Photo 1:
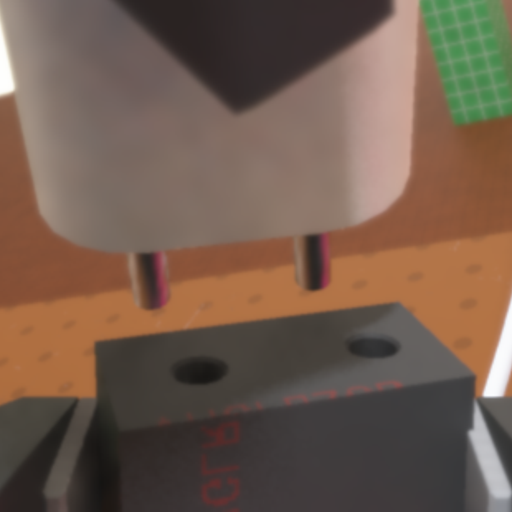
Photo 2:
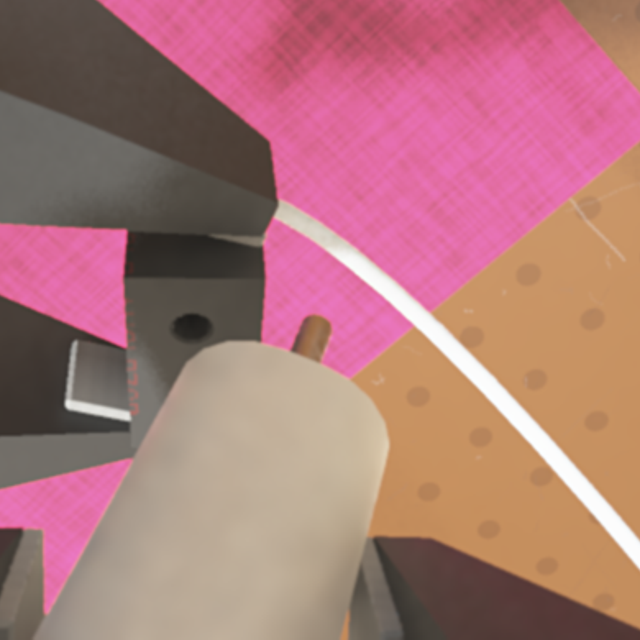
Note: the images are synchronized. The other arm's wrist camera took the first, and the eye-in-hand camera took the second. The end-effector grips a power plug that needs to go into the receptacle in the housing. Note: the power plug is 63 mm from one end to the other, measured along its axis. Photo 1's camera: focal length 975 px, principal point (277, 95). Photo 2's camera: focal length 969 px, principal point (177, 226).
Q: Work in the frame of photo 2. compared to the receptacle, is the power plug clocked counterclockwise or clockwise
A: clockwise
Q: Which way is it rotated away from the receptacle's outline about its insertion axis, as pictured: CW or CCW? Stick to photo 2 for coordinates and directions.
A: CW
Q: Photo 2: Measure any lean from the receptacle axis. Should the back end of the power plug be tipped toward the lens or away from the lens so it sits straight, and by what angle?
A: Away from the lens, 10°
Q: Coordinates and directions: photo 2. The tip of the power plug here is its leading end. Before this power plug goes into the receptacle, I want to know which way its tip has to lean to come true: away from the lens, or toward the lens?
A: Toward the lens
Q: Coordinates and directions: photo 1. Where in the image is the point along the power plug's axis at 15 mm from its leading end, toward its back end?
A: (225, 190)
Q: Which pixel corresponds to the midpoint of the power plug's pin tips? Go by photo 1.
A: (233, 290)
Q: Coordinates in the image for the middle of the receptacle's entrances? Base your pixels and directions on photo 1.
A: (288, 357)
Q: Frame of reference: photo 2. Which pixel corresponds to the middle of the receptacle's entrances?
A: (191, 375)
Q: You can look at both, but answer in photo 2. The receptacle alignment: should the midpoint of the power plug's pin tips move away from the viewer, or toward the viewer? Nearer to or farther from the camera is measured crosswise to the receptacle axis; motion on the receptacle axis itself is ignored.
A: Away
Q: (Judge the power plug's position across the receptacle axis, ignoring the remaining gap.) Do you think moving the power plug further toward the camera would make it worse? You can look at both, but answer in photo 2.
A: Yes
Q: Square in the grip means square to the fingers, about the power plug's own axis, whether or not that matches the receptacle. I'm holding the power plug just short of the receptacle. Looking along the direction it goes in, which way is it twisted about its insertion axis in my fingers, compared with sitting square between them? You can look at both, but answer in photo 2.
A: Clockwise
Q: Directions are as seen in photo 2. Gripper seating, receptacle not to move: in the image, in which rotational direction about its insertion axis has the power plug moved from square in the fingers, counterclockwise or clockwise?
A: Clockwise
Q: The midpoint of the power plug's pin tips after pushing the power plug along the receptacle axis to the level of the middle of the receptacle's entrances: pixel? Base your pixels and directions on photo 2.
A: (298, 366)
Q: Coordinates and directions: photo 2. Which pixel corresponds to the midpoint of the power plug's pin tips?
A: (299, 375)
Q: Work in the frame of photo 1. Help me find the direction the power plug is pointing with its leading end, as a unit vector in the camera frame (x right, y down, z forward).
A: [0.03, 0.84, 0.55]
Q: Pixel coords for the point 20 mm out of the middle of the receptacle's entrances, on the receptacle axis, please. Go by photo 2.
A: (191, 495)
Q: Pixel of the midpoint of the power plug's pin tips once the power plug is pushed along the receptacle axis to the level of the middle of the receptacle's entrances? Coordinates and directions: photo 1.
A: (233, 302)
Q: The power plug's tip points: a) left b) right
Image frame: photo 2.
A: b
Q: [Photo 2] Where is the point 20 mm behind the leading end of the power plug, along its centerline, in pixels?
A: (259, 475)
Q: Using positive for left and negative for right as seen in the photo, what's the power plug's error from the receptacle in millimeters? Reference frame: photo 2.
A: -15.1 mm
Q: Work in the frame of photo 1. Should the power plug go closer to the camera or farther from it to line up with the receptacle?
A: Closer
